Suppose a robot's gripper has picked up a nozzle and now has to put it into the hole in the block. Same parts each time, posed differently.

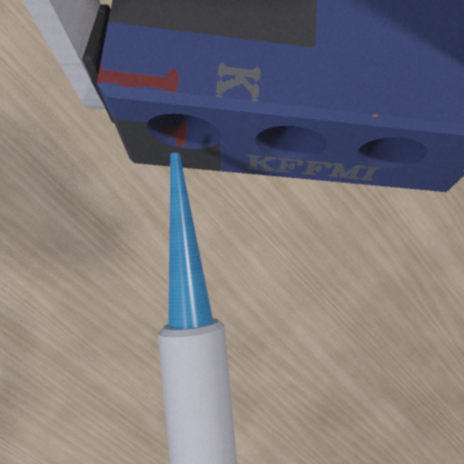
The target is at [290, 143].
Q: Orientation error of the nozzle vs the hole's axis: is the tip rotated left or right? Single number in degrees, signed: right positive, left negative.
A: -10
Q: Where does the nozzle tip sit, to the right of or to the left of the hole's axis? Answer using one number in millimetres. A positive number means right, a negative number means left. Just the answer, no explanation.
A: -20.6
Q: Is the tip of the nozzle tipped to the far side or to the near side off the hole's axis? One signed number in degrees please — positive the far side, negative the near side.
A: -19
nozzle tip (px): [175, 153]
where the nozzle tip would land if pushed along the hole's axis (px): [177, 136]

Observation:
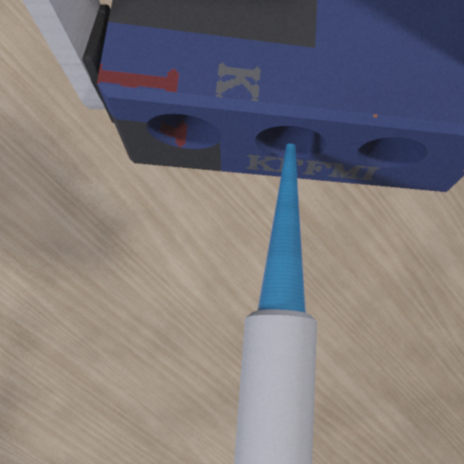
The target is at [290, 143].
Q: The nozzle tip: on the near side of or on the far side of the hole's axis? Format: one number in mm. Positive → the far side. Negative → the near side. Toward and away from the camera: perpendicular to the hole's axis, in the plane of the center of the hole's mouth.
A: 0.0
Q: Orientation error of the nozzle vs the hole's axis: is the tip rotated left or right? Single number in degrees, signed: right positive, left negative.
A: 0
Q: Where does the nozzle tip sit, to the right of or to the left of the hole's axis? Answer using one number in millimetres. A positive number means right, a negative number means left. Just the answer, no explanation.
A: 0.0
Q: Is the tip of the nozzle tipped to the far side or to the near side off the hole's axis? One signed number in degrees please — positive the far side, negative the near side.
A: 0
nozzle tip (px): [290, 145]
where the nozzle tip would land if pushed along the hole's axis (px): [290, 143]

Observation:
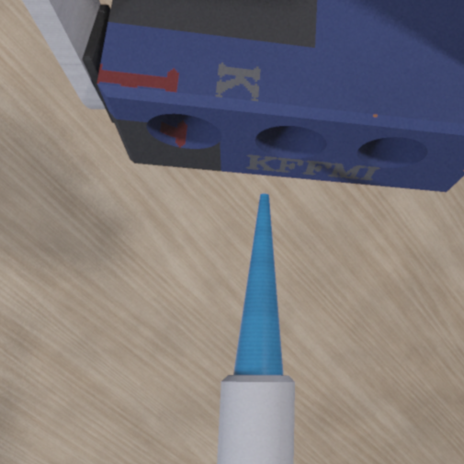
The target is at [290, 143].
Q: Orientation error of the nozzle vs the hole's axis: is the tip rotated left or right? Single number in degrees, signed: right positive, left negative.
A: -2
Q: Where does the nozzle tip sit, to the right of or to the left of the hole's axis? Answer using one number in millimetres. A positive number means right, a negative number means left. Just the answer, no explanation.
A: -4.2
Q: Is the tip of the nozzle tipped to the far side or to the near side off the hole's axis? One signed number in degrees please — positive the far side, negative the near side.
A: -2
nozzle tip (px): [264, 194]
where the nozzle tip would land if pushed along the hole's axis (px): [268, 142]

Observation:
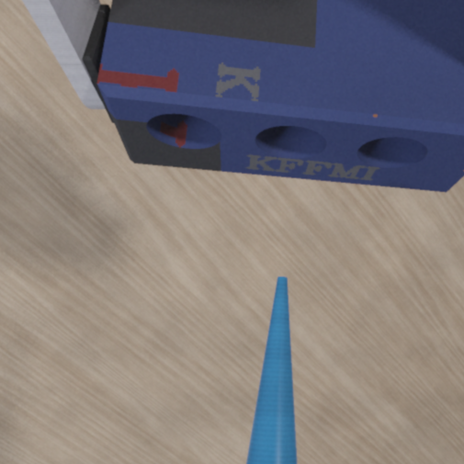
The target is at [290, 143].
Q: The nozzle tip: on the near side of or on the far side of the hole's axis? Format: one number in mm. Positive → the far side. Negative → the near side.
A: -2.0
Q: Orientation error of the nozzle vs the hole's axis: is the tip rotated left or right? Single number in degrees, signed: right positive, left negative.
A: 0
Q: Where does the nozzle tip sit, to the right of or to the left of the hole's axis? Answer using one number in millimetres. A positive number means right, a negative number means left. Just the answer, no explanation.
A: -0.2
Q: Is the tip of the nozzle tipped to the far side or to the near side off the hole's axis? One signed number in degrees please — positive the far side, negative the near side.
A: 0
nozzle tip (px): [282, 277]
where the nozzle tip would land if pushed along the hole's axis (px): [290, 138]

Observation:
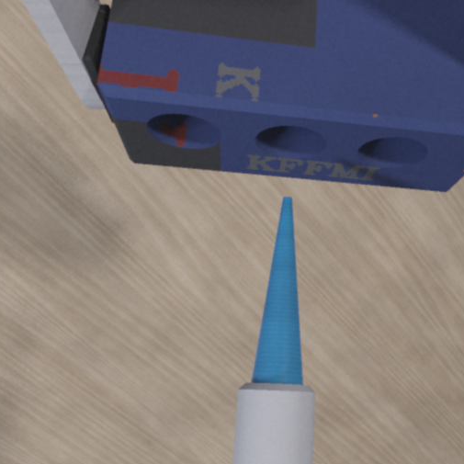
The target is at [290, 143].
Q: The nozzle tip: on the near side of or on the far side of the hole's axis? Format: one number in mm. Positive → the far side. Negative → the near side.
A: -2.4
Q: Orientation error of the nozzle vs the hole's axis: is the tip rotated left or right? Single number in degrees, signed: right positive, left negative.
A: 0
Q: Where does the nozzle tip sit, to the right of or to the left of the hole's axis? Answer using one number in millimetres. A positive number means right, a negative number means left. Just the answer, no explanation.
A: -0.1
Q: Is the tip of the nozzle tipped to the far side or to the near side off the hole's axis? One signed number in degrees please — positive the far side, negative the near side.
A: 0
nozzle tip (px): [287, 198]
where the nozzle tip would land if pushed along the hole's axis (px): [290, 137]

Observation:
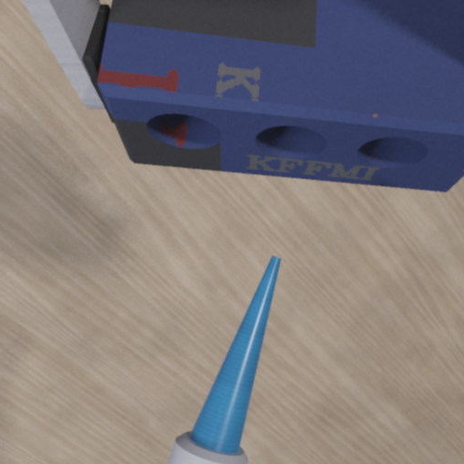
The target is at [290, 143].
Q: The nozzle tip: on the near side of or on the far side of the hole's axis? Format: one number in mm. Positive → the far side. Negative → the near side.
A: -2.5
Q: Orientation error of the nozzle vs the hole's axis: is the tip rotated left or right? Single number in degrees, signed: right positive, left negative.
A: 15
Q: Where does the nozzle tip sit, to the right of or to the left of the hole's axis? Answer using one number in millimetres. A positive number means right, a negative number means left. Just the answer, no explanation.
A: -1.3
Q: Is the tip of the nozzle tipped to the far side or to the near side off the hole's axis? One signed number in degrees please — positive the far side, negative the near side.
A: -9
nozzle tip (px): [276, 257]
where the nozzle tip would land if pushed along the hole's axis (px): [283, 136]

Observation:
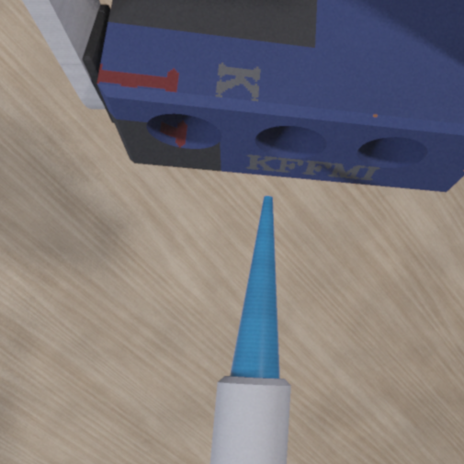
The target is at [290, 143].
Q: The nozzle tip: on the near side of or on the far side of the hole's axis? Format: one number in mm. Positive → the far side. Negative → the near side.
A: 0.4
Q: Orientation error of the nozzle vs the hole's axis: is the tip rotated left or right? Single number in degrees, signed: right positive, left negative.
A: 0
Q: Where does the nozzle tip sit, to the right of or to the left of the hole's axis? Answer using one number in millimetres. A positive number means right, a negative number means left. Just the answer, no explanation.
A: -3.5
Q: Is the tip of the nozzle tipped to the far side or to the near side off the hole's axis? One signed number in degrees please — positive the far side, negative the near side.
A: -3
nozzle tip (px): [268, 197]
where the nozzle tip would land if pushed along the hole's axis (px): [272, 142]

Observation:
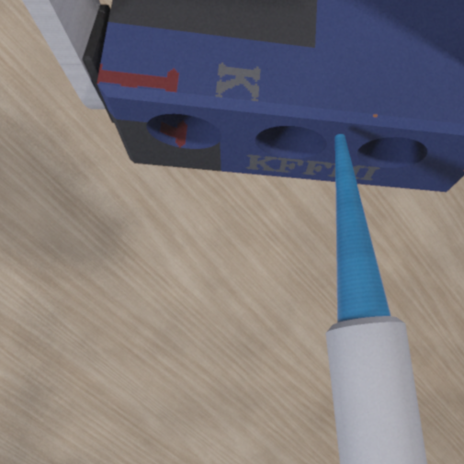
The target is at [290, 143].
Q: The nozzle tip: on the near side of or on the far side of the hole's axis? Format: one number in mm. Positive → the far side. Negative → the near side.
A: -8.7
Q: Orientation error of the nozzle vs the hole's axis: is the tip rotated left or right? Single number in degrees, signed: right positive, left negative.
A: -8
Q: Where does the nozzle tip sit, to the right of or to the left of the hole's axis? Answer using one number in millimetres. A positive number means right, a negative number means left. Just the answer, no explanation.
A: 8.5
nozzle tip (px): [339, 136]
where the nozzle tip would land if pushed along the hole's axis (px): [340, 121]
